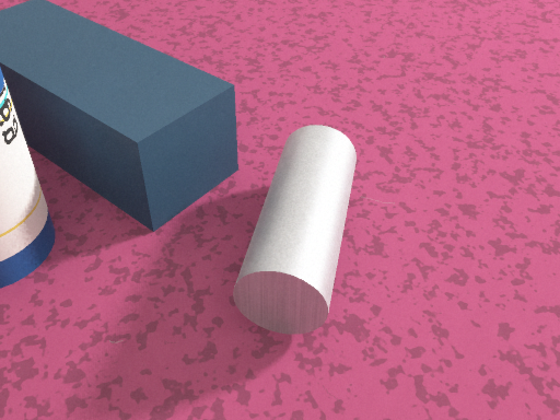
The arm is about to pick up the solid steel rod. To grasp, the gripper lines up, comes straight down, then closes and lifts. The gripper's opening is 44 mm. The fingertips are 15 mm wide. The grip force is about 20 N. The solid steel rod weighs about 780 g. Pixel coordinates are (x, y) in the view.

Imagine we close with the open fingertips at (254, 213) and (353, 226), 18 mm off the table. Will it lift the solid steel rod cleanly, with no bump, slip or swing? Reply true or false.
true
